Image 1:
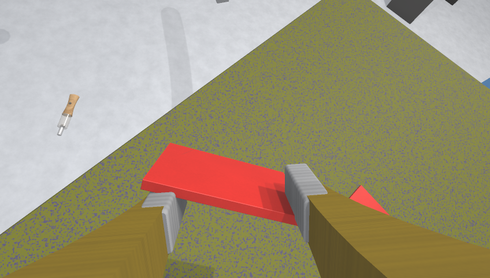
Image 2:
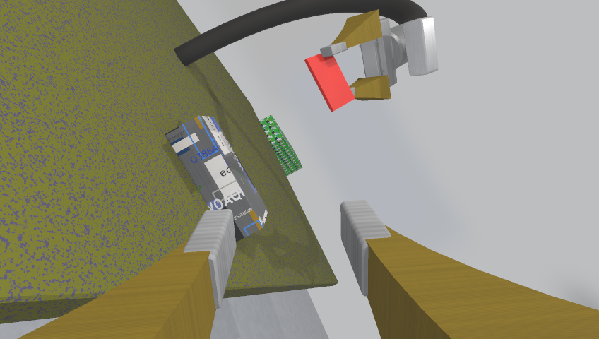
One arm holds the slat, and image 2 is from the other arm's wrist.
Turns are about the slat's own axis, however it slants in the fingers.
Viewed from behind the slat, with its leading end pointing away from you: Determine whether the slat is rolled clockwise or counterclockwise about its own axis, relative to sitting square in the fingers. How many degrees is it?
19.5° clockwise

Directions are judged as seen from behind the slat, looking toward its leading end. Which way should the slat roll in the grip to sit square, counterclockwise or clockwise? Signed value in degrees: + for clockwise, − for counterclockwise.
-19.5
